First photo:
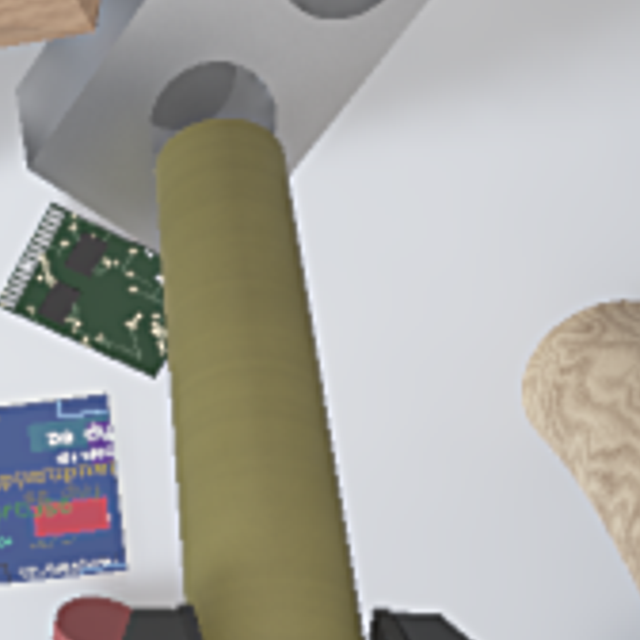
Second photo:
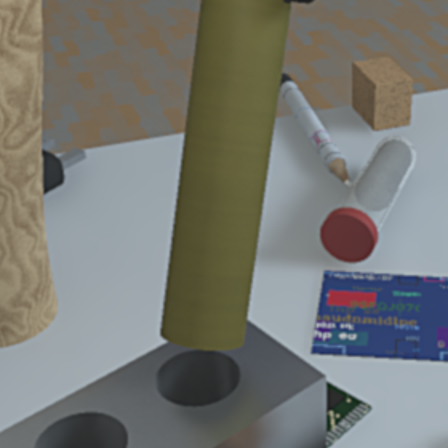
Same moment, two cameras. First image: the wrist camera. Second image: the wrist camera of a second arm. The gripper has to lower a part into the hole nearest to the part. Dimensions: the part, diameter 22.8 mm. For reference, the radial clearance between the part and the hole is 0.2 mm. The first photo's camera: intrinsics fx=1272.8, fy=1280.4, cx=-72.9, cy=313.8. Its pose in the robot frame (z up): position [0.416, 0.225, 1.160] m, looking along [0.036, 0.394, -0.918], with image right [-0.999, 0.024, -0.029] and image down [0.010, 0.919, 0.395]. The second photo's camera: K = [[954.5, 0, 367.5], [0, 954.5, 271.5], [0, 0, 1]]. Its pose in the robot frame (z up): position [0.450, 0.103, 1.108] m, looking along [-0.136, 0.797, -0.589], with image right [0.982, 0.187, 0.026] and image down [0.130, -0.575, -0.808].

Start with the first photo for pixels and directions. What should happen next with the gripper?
Swing the part's rear end 2.5° right and 26.3° up in the image, pivoting on its tip. Shift the part 5.1 mm up in the image. Then slide it straight in.
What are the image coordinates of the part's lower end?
(219, 166)
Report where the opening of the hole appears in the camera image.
(213, 124)
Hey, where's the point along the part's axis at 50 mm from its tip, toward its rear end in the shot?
(245, 391)
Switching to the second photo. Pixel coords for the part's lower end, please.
(202, 337)
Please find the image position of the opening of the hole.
(198, 377)
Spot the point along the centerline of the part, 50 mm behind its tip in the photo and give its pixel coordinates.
(226, 155)
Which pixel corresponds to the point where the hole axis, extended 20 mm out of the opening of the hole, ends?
(192, 320)
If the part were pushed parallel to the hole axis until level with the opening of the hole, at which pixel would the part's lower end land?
(204, 365)
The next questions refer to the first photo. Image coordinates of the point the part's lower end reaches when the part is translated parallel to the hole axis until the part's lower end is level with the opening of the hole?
(210, 151)
